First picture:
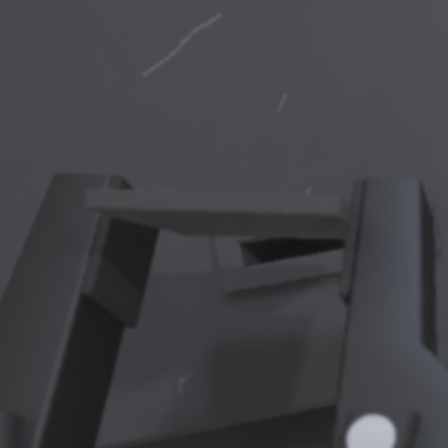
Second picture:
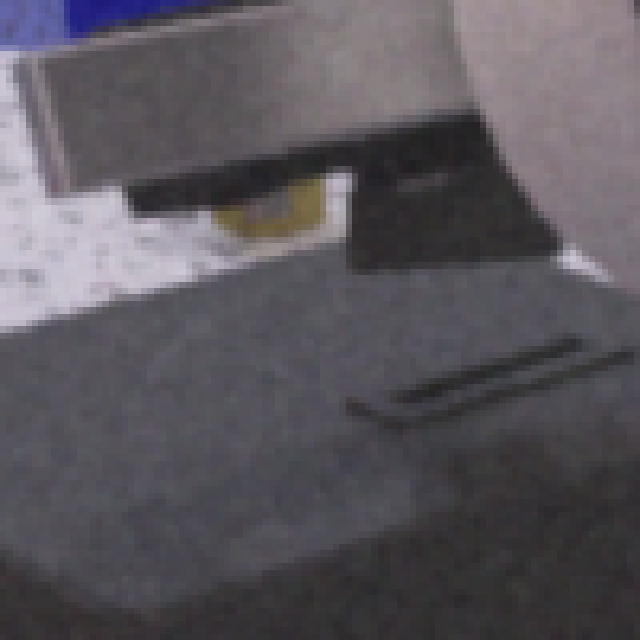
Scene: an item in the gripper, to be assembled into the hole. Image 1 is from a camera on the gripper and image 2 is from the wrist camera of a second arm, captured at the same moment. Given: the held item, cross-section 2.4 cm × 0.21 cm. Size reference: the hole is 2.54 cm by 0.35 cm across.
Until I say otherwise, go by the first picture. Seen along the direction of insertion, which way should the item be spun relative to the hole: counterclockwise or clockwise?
It should be spun counterclockwise.
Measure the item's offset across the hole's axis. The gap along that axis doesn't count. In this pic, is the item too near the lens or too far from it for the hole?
Too far
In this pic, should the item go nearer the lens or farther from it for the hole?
Nearer
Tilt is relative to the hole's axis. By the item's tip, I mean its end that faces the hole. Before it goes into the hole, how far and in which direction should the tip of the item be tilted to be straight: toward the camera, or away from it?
5° toward the camera
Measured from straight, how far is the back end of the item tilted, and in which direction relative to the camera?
5°, toward the camera
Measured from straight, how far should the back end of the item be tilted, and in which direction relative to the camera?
5°, away from the camera
